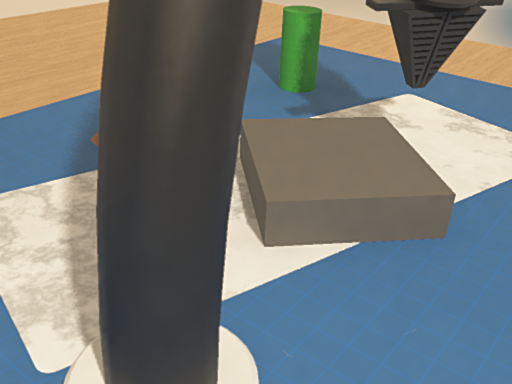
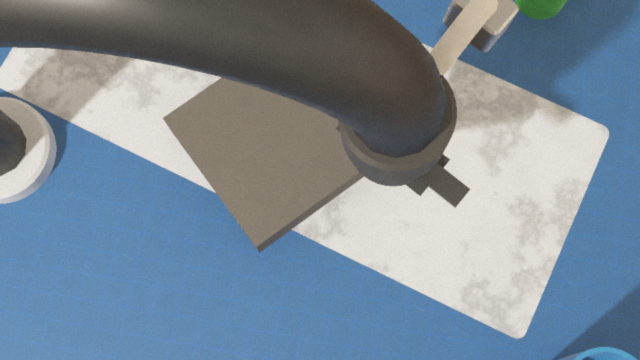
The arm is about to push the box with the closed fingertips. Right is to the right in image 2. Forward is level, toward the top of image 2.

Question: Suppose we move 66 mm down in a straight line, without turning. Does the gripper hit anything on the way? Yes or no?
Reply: Yes
